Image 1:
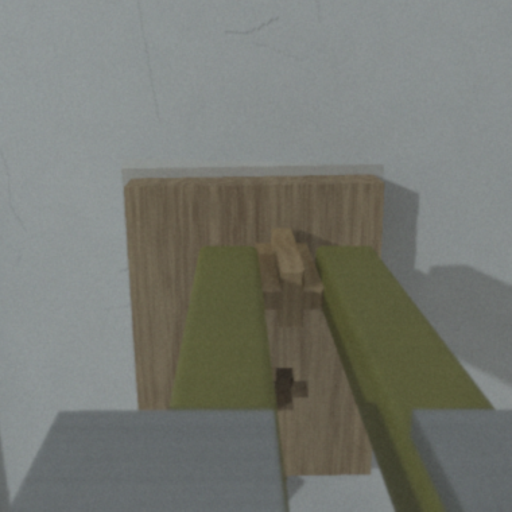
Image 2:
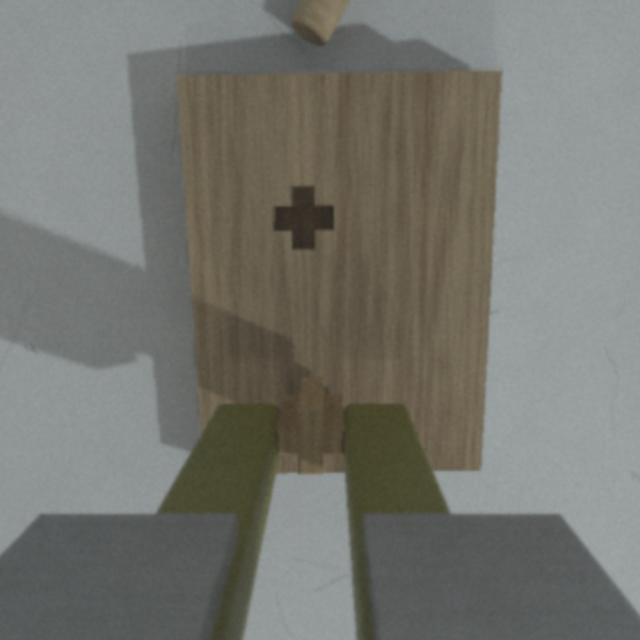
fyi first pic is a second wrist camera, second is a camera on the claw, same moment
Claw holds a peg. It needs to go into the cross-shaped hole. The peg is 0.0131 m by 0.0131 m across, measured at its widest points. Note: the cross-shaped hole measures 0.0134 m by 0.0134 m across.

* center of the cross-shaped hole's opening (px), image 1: (284, 389)
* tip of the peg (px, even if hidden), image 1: (280, 251)
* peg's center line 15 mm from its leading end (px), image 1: (285, 273)
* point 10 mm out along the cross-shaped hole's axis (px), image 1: (288, 412)
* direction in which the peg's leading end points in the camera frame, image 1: [0.00, -0.22, 0.97]
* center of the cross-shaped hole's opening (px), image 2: (303, 218)
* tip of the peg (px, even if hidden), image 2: (313, 404)
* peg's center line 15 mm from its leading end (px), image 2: (311, 422)
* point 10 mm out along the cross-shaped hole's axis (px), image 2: (301, 218)
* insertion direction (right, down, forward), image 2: [0.00, -0.29, 0.96]
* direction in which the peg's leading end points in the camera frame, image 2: [0.00, -0.29, 0.96]
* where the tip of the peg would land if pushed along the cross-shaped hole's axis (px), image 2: (313, 402)
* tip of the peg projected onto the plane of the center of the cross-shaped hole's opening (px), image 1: (279, 249)
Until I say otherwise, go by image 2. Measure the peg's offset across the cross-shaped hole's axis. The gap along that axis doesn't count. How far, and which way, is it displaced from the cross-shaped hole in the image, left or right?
2 mm right
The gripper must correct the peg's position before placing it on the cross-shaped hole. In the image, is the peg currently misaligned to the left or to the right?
To the right
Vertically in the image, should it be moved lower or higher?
Higher
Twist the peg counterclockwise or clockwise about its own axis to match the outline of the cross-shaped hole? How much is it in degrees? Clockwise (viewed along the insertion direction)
0.8° counterclockwise
